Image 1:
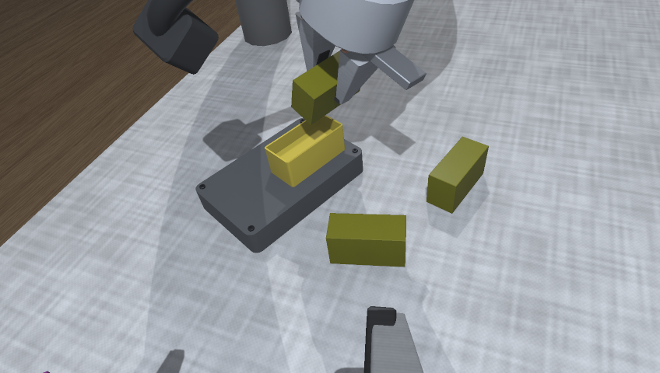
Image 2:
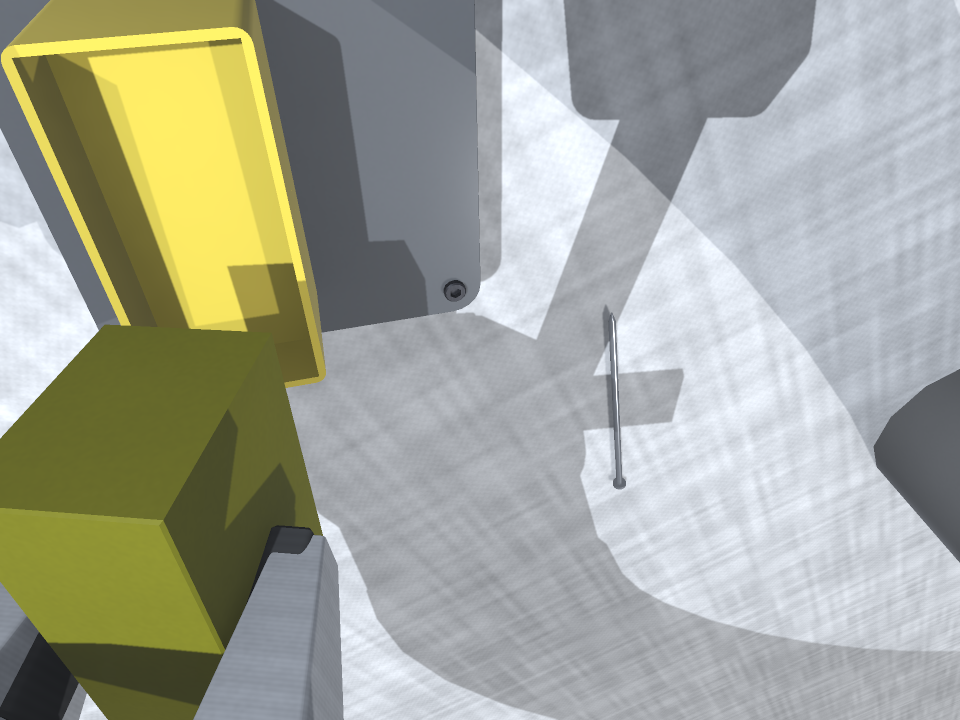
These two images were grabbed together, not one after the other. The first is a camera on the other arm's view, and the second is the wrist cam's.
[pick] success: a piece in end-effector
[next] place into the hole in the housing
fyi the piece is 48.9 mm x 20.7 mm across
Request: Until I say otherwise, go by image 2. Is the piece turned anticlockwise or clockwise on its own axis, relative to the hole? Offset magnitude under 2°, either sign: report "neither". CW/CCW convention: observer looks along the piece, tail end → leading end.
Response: neither

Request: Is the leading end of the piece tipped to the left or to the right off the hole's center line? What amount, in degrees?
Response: right, 20°

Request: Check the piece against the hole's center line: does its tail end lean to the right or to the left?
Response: left

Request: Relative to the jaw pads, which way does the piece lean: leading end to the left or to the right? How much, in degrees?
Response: 0°

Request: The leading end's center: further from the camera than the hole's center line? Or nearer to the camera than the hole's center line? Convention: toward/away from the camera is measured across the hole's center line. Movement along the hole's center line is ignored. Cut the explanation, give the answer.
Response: further

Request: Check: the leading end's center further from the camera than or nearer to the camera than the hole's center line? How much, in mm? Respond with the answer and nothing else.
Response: further, 24 mm

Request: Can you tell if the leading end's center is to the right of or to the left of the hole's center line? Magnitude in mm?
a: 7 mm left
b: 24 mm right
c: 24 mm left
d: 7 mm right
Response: d

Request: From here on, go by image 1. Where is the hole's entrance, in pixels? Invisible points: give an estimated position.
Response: [304, 135]

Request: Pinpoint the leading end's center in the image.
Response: [326, 99]

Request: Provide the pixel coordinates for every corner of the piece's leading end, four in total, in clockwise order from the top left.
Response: [291, 107], [340, 74], [359, 91], [311, 125]

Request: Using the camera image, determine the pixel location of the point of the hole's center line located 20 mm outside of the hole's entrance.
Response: [300, 113]

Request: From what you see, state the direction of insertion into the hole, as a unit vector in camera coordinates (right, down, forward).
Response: [0.10, 0.70, 0.71]

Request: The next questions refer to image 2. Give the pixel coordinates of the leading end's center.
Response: [237, 467]

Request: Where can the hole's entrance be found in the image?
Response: [197, 249]

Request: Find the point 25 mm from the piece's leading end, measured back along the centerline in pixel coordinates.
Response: [152, 633]

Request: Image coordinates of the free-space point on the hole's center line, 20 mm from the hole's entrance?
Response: [185, 338]

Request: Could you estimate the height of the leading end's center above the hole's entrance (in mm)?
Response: 18 mm

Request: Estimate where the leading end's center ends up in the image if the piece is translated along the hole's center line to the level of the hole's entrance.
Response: [239, 383]

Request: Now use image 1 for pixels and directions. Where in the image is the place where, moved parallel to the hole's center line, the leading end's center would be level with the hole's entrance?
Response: [328, 119]

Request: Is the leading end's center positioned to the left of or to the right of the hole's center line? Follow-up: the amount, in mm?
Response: right, 20 mm

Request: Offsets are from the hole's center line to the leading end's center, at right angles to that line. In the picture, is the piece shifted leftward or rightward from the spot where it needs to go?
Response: It's shifted rightward.
